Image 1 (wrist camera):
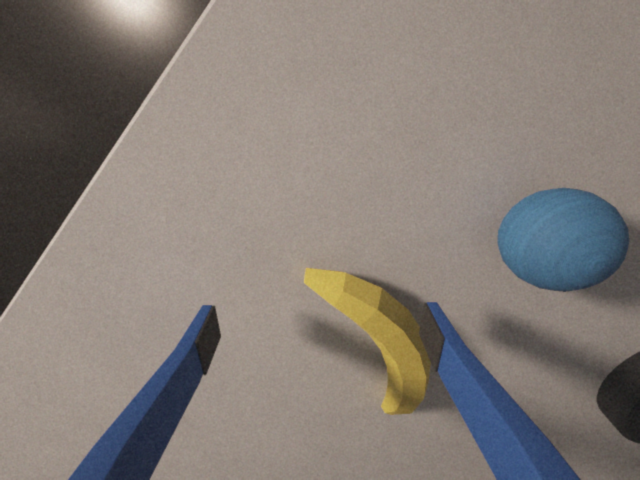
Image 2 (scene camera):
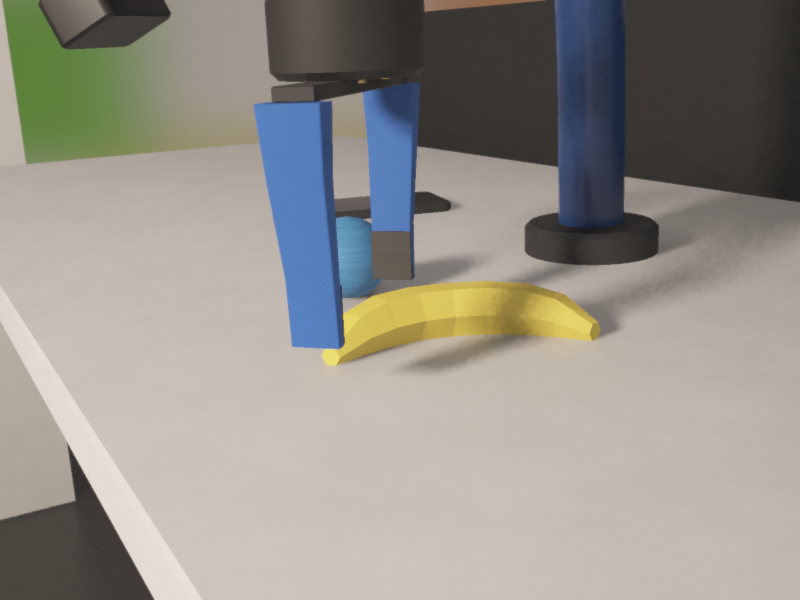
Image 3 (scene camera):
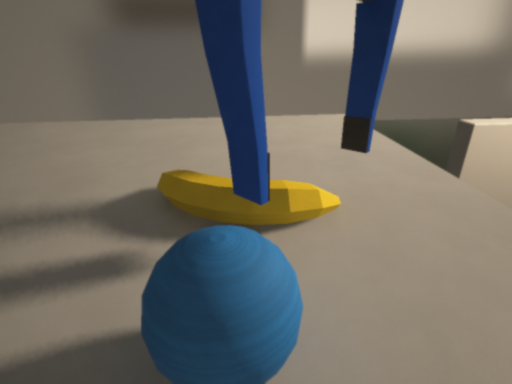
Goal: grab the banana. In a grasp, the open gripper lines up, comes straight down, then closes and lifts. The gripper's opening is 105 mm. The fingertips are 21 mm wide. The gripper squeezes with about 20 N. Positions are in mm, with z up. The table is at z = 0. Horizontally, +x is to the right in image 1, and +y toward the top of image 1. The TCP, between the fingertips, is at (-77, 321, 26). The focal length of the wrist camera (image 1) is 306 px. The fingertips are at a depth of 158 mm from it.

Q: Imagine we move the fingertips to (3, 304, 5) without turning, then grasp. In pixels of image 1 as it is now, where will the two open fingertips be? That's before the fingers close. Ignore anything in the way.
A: (365, 318) and (537, 316)

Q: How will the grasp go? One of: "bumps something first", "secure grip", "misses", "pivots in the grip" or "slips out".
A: bumps something first

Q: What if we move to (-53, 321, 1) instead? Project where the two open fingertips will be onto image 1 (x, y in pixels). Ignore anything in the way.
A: (270, 291) and (447, 289)

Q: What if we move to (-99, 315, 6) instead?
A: (192, 306) and (371, 304)
